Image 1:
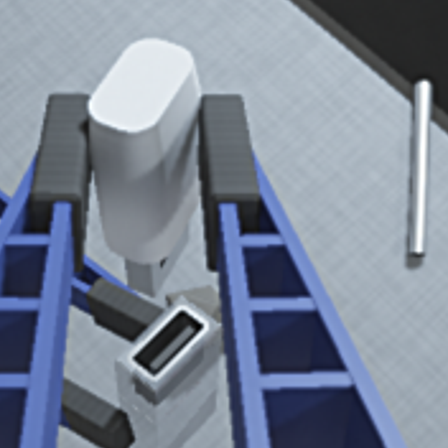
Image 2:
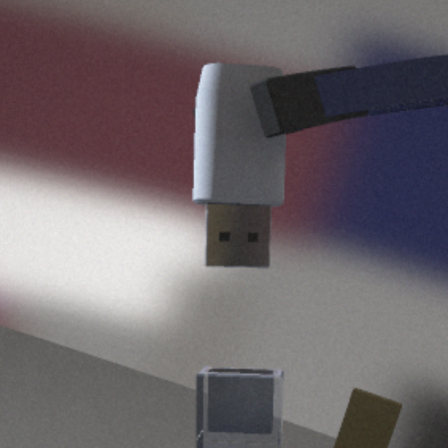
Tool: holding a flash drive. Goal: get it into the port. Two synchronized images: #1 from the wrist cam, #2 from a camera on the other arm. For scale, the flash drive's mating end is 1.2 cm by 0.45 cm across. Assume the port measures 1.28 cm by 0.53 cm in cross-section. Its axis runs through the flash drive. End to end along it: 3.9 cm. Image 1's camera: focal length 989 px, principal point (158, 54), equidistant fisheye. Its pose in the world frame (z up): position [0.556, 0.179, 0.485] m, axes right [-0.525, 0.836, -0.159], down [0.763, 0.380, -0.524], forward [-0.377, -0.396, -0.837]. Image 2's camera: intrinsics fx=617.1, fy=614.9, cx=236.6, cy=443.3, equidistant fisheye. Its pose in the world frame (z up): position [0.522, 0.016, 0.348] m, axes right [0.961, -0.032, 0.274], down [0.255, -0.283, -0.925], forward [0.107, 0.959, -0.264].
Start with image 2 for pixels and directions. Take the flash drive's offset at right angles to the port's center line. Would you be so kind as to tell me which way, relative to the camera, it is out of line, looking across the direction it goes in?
Toward the camera
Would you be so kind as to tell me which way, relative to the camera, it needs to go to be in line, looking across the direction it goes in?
Away from the camera
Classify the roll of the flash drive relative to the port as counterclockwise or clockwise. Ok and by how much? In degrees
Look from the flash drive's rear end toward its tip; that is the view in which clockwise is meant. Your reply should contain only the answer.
15 degrees counterclockwise
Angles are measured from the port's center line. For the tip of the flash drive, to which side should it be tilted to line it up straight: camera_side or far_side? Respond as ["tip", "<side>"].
["tip", "camera_side"]
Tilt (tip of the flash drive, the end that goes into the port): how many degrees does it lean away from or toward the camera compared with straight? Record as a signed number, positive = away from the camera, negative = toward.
2°
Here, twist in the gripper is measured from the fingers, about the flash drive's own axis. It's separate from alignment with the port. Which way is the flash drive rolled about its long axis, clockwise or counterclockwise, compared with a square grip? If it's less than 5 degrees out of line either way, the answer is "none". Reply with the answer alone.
Clockwise
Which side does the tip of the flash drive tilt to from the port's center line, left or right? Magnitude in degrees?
1 degree left
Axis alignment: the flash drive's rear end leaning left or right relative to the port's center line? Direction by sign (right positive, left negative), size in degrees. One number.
1
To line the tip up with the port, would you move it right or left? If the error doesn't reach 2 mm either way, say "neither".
neither
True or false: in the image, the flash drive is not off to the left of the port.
False
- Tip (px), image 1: (159, 262)
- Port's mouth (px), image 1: (168, 342)
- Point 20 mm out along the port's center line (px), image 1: (167, 279)
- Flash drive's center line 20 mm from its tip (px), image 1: (151, 180)
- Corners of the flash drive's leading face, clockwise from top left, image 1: (164, 227), (191, 237), (154, 299), (127, 288)
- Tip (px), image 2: (236, 266)
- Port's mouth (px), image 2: (241, 371)
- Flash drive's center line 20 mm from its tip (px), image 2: (239, 163)
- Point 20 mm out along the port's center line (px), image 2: (243, 269)
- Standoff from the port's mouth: 21 mm
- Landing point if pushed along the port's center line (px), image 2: (234, 373)
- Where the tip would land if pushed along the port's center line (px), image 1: (161, 329)
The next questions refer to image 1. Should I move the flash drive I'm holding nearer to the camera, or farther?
I should move it nearer.
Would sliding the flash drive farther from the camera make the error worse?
Yes
